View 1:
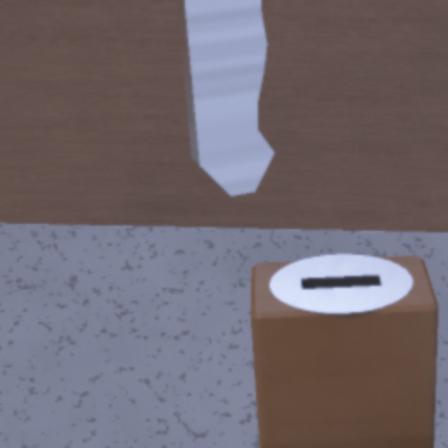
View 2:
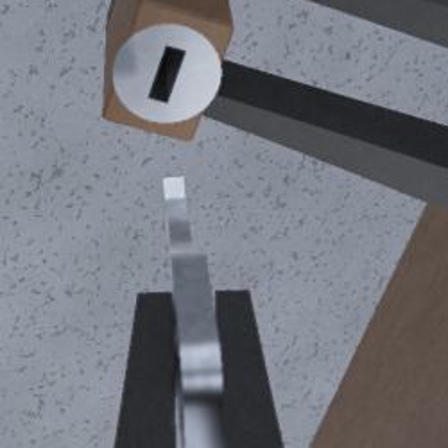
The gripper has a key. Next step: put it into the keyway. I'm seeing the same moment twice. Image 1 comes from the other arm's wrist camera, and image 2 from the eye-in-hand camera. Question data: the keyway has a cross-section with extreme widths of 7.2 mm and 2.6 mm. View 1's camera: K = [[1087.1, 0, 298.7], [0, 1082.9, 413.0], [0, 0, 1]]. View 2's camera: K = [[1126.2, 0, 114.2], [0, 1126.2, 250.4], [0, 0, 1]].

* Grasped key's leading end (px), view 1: (238, 189)
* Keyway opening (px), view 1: (340, 282)
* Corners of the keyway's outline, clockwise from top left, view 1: (300, 278), (379, 274), (382, 286), (301, 290)
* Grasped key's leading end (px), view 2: (172, 185)
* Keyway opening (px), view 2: (166, 74)
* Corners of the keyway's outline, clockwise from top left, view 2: (165, 44), (186, 50), (167, 103), (147, 98)
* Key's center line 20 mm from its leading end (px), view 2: (185, 290)
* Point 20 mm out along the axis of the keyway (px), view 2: (171, 160)
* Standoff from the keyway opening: 10 mm
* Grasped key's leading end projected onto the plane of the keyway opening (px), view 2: (170, 141)
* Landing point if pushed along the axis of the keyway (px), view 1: (246, 301)

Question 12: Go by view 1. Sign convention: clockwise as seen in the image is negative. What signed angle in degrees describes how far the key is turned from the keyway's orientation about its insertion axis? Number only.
20

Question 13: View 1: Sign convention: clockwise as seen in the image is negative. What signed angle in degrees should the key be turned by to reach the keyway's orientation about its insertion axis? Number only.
-20

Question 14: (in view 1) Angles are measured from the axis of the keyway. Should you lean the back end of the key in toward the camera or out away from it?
away

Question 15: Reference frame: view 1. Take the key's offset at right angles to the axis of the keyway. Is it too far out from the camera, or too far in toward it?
Too far in toward the camera, 3 mm.
